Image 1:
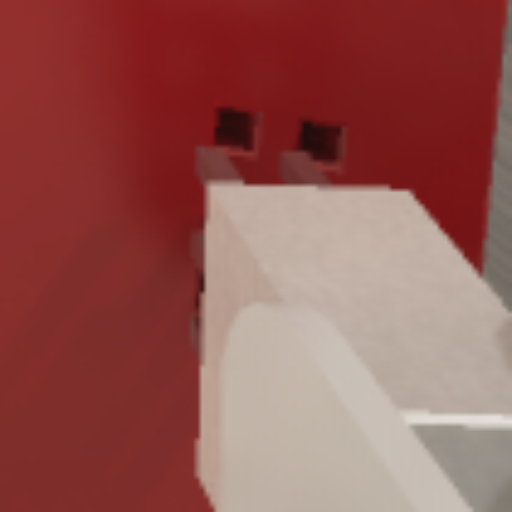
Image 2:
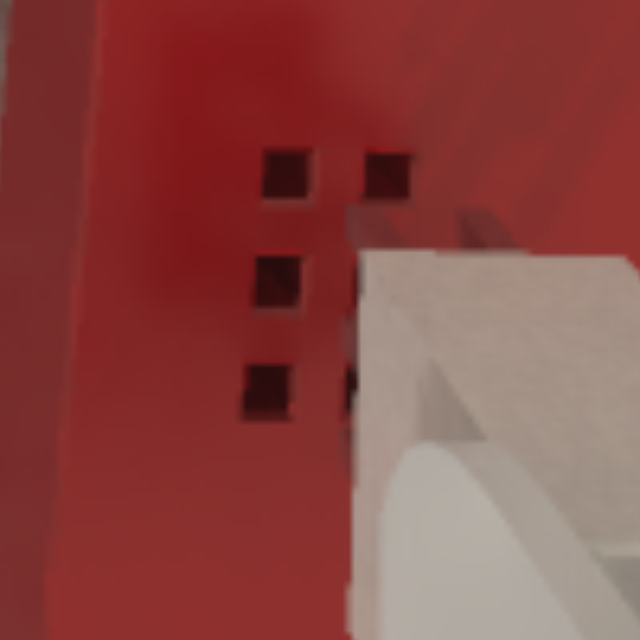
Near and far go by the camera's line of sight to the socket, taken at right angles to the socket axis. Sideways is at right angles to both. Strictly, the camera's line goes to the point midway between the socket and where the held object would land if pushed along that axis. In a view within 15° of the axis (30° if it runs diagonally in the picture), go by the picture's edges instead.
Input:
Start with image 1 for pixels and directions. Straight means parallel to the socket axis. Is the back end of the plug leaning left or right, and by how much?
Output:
Right, 8°

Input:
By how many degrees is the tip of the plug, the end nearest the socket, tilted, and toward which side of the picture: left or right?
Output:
8° to the left

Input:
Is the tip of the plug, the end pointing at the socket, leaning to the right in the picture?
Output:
No

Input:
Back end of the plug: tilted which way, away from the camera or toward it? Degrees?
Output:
Away from the camera, 4°

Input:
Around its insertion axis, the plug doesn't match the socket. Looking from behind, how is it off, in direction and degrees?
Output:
Counter-clockwise by 3°

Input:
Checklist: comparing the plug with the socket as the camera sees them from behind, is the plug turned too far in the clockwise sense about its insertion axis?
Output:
No

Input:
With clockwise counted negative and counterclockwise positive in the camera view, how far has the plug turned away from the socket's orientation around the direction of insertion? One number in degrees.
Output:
+3°

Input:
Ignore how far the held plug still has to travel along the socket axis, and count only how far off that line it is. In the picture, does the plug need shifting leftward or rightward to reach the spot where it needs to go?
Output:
It needs shifting rightward.

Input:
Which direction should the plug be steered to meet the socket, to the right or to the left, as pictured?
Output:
It should be steered to the right.

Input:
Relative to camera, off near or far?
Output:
Near

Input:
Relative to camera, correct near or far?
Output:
Far

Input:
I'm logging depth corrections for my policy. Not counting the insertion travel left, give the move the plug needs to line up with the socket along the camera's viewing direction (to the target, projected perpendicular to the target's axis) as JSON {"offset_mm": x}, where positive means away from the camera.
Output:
{"offset_mm": 1.1}
